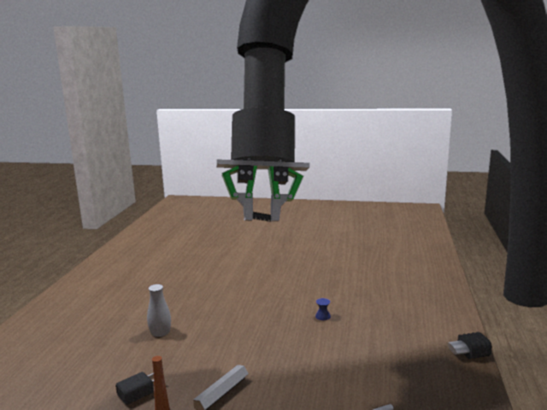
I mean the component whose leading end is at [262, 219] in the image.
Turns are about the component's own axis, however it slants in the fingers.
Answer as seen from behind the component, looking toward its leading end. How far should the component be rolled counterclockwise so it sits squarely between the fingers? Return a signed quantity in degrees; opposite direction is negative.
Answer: -8

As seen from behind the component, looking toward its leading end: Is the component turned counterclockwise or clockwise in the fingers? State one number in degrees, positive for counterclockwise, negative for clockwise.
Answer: 8
